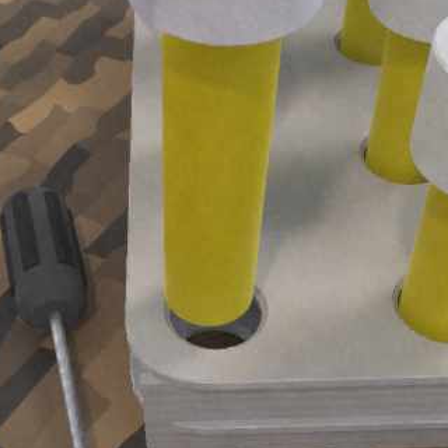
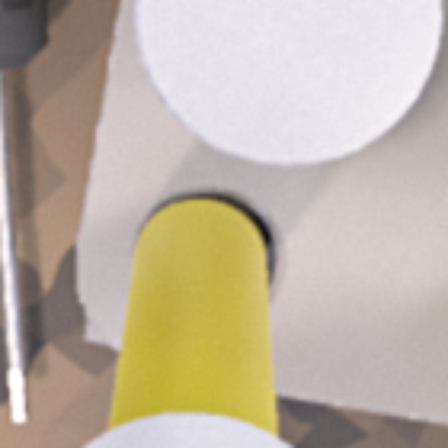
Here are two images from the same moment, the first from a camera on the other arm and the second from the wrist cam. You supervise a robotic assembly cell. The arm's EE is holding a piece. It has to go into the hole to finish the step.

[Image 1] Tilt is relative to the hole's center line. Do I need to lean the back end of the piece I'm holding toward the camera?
No.
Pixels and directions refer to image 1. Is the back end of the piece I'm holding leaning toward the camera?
Yes.
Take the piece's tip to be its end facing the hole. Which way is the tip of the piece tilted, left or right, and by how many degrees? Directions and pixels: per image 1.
Left, 2 degrees
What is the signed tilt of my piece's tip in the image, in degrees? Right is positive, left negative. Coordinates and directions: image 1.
-2°
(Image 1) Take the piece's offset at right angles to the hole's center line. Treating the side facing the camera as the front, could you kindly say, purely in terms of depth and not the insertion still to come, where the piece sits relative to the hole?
Behind it
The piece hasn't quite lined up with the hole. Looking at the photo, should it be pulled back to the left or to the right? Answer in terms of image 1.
It should be pulled back to the right.
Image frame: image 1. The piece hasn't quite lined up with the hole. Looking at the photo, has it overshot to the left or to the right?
It has overshot to the left.
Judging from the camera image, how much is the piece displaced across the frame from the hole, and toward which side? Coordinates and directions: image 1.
2 mm toward the left
